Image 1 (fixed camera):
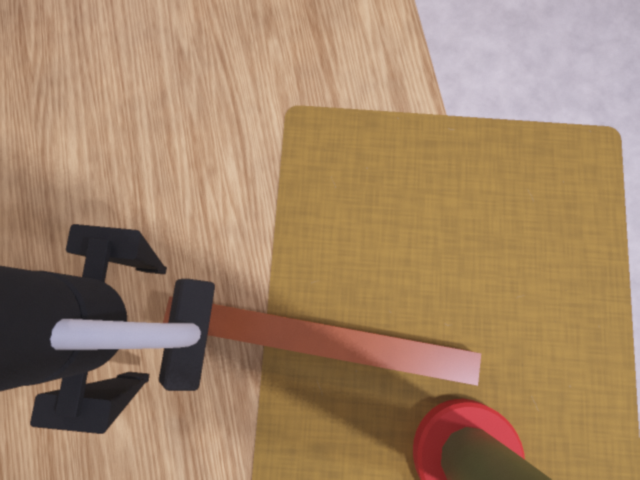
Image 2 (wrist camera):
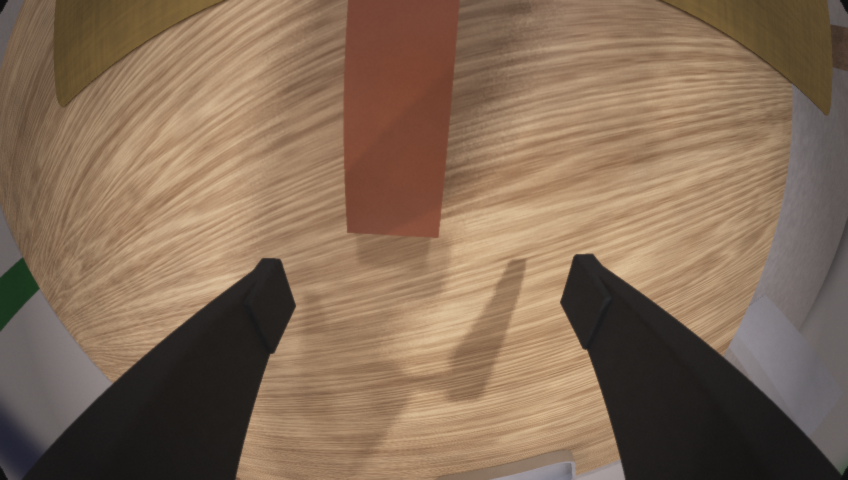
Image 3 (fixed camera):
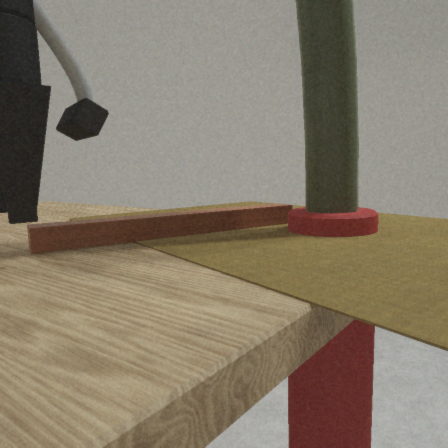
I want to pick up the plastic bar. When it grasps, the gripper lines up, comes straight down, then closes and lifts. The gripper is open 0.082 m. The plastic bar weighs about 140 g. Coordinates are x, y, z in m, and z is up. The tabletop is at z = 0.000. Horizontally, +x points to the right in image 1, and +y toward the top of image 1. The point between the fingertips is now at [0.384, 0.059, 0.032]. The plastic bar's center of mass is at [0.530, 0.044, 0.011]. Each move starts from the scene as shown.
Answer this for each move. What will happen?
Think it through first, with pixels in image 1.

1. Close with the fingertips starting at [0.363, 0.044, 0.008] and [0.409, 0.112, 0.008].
Open fingertips: [133, 339] and [189, 263]
Their height above the table: 0.008 m
Way in: clear.
The fingers overlap it by 0.011 m from their tips.
They only catch its edge, so the first finger pushes it aside.
Answer: A finger catches its edge, and pushes it aside.

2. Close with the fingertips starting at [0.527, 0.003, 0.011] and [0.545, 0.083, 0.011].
Open fingertips: [316, 388] and [337, 295]
Their height above the table: 0.011 m
Way in: clear.
The fingers overlap it by 0.010 m from their tips.
Width at the pads: 0.026 m
Once gripped, the pads press on it head-on.
Weight: about 140 g
Center of mass: [320, 339], 0.005 m horizontally from the middle of where it's gripped
The pads can hold that.
Answer: It's held firmly, and lifts cleanly.

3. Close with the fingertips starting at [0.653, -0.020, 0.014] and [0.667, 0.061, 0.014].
Open fingertips: [464, 416] and [474, 320]
Their height above the table: 0.014 m
Way in: clear.
The fingers overlap it by 0.007 m from their tips.
Width at the pads: 0.026 m
Once gripped, the pads press on it head-on.
Weight: about 140 g
Center of mass: [320, 339], 0.133 m horizontally from the middle of where it's gripped
The pads can hold that.
Answer: It's held firmly, and lifts cleanly.

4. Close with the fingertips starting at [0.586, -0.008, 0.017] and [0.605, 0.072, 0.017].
Open fingertips: [386, 402] and [404, 307]
Their height above the table: 0.017 m
Way in: clear.
The fingers overlap it by 0.005 m from their tips.
Width at the pads: 0.026 m
Once gripped, the pads press on it head-on.
Weight: about 140 g
Center of mass: [320, 339], 0.066 m horizontally from the middle of where it's gripped
The pads can hold that.
Answer: It's held firmly, and lifts cleanly.

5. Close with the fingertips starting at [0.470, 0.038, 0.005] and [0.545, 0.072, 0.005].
Open fingertips: [254, 346] and [336, 307]
Their height above the table: 0.005 m
Way in: a finger hits the plastic bar at [246, 338].
Answer: A finger hits the plastic bar on the way in.

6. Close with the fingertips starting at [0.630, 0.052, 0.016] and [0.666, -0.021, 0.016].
Open fingertips: [434, 330] and [481, 418]
Their height above the table: 0.016 m
Way in: clear.
The fingers overlap it by 0.006 m from their tips.
Width at the pads: 0.044 m
Once gripped, the pads press on it about 10° from head-on.
Weight: about 140 g
Center of mass: [320, 339], 0.116 m horizontally from the middle of where it's gripped
That's more twist than the pads can resist.
Answer: It swings in the fingers, since they grip too far from its center of mass.

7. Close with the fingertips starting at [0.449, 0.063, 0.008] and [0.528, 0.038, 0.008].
Open fingertips: [231, 318] and [317, 345]
Their height above the table: 0.008 m
Way in: a finger hits the plastic bar at [218, 325].
Answer: A finger hits the plastic bar on the way in.
